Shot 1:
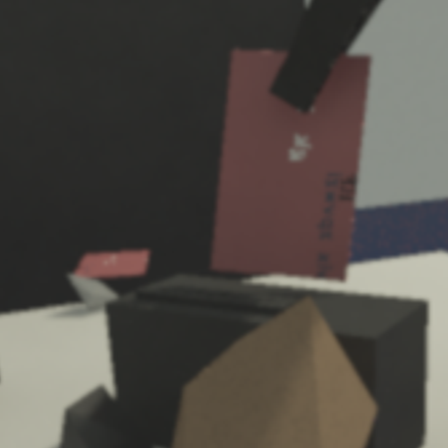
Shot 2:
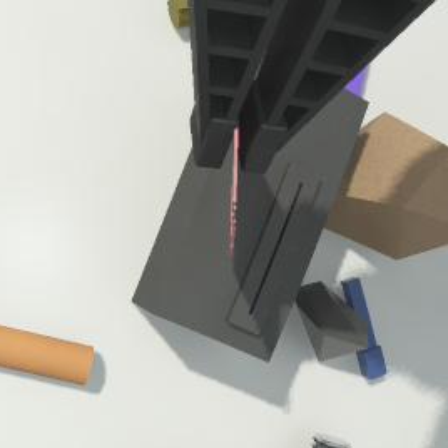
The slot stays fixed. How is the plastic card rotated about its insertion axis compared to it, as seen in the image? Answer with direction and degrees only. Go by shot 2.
counterclockwise 19 degrees

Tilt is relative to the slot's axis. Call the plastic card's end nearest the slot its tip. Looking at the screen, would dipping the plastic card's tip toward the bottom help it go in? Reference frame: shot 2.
No

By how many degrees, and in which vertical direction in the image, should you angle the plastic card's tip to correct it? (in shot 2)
8° up

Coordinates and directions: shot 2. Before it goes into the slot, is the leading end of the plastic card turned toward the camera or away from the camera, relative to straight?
away

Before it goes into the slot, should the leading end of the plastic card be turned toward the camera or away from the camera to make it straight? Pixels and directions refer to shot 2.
toward

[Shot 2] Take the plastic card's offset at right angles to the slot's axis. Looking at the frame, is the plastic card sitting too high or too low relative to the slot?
Too high

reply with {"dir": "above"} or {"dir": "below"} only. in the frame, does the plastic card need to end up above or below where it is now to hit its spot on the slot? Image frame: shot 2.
{"dir": "below"}

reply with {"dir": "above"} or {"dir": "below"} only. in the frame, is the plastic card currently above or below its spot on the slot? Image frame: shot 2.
{"dir": "above"}

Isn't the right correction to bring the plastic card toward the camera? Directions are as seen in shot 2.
No
